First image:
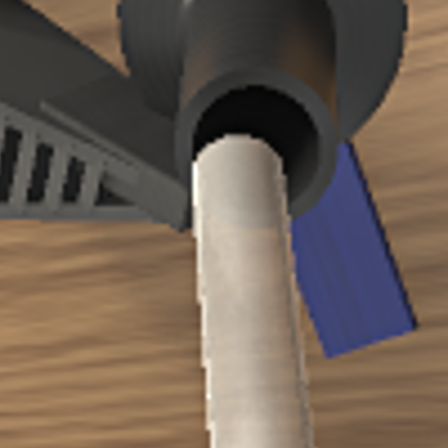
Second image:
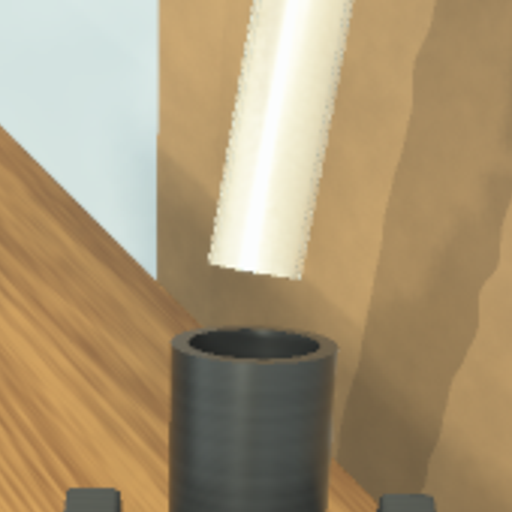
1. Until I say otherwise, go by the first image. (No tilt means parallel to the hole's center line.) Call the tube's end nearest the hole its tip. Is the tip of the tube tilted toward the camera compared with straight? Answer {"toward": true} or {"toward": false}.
{"toward": true}

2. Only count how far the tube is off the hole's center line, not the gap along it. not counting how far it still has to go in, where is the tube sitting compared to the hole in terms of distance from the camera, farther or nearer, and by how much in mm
nearer, 0.9 mm

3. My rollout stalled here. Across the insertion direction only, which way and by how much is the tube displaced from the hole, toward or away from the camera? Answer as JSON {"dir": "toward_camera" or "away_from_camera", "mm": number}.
{"dir": "toward_camera", "mm": 0.9}

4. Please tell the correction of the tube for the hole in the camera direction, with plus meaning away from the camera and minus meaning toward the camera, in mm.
+0.9 mm

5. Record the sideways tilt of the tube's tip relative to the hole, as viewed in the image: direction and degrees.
Left, 6°

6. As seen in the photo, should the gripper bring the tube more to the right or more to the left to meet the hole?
It should bring it more to the right.

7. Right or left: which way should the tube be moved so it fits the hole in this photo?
right
